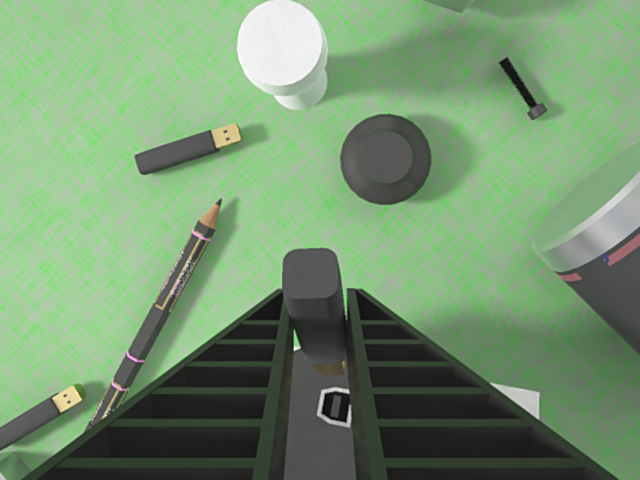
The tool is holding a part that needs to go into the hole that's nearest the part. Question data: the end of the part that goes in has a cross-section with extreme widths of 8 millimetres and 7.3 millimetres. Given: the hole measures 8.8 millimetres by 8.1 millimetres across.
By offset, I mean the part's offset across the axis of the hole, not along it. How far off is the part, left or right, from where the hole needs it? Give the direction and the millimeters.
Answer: 3.5 mm left
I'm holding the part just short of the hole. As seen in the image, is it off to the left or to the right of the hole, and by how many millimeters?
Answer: To the left, 3.5 mm
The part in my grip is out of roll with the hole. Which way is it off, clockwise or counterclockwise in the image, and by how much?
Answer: Counterclockwise, by 10.7°.
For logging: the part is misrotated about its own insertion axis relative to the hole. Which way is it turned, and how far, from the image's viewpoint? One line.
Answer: counterclockwise 10.7 degrees
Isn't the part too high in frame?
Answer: Yes
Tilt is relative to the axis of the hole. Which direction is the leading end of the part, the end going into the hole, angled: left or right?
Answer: right
